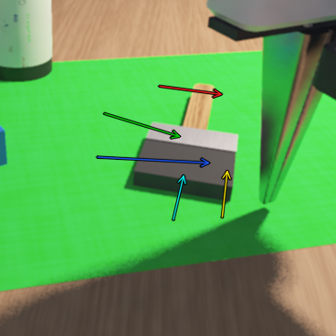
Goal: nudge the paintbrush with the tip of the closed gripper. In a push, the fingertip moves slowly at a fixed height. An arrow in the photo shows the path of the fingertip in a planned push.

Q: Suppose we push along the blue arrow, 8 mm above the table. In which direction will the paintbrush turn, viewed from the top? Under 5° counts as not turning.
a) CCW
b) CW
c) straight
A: a
